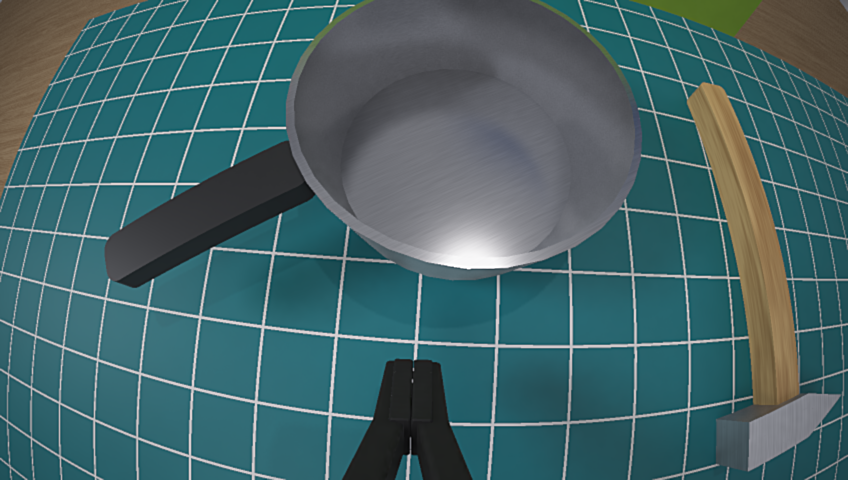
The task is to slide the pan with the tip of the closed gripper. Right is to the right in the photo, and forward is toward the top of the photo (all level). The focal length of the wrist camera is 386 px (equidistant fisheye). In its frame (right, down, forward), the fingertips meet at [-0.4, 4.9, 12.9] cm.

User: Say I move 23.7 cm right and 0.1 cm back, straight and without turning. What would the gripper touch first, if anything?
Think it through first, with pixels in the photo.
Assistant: Path of the gripper's tip: [413, 379] to [826, 327]
Height above the table: 4.4 cm to 4.4 cm
Nothing is in the way.
Answer: Nothing

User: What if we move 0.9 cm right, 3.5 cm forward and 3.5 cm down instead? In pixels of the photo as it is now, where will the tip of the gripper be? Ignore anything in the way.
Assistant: [434, 297]

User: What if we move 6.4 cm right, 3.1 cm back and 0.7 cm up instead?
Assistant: [592, 453]

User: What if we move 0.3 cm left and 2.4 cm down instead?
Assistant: [407, 376]

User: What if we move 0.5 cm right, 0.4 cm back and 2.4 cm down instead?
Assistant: [424, 385]

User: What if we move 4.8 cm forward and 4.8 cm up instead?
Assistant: [411, 195]
